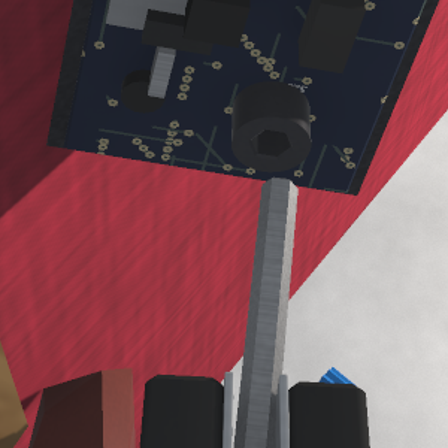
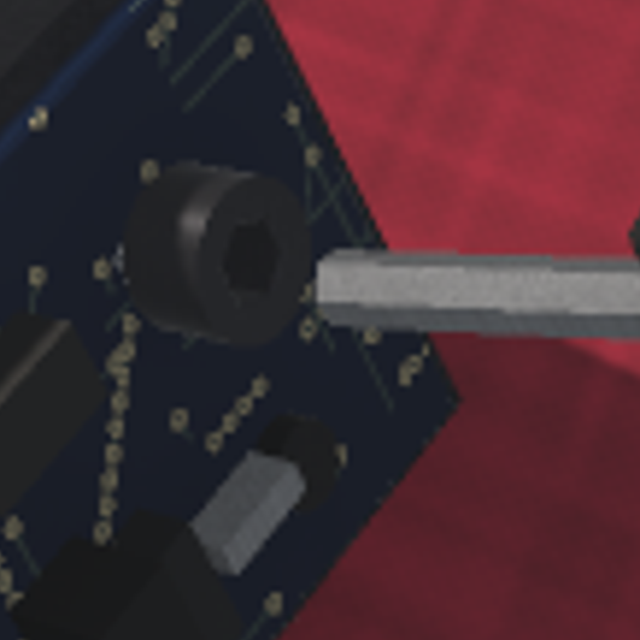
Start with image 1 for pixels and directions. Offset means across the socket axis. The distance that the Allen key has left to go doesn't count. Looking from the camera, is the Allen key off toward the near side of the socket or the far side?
Near side
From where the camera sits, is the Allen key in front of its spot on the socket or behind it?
in front
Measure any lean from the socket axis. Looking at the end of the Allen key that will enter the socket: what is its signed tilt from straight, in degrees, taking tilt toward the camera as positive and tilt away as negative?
12°
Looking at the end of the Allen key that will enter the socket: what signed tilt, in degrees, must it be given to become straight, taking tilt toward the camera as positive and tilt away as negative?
-12°
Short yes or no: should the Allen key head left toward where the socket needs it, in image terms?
Yes
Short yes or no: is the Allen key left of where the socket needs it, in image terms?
No
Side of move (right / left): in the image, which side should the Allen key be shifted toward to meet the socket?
Left
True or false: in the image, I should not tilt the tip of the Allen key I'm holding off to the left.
False
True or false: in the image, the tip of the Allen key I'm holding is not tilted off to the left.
True
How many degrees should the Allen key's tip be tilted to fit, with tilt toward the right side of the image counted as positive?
-6°
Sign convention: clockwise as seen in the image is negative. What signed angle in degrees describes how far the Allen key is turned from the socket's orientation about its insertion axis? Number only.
9
